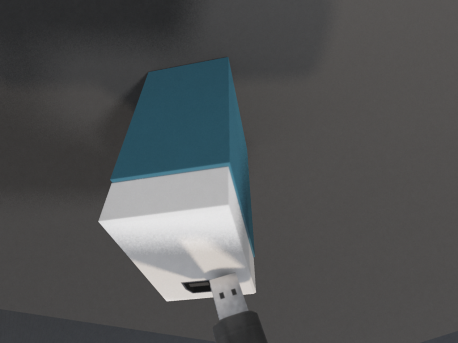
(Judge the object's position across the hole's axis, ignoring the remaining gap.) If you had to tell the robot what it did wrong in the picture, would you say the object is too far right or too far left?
I'd say it's too far right.

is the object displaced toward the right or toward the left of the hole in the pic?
toward the right

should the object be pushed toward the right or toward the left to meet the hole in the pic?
toward the left

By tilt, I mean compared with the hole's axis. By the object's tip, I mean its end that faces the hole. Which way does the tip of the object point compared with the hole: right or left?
Left

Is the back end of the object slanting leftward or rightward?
It slants rightward.

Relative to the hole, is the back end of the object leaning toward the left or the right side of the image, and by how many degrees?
Toward the right side, 16 degrees

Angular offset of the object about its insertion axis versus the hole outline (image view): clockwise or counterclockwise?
clockwise

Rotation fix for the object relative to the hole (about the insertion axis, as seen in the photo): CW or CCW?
CCW

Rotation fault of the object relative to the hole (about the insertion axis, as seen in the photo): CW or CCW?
CW

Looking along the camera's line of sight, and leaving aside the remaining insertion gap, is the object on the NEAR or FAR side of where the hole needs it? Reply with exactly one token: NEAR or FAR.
NEAR
